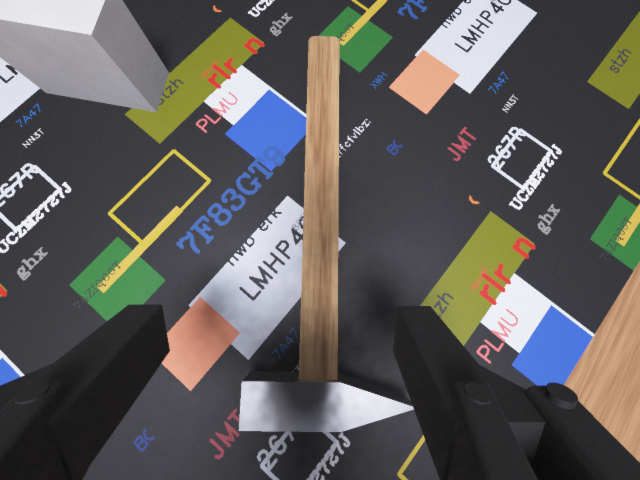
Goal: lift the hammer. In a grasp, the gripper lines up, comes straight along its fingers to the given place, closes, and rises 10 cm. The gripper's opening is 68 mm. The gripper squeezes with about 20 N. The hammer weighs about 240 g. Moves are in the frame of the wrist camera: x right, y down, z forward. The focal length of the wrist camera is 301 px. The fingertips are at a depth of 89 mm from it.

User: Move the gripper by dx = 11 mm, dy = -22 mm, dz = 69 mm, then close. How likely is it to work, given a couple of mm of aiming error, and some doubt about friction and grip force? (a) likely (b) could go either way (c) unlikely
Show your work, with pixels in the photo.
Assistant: Open fingertips: (254, 249) and (383, 250)
Their height above the table: 13 mm
Way in: clear.
The fingers overlap it by 7 mm from their tips.
Width at the pads: 18 mm
Once gripped, the pads press on it head-on.
Weight: about 240 g
Center of mass: (313, 367)
The pads can hold that.
Answer: a
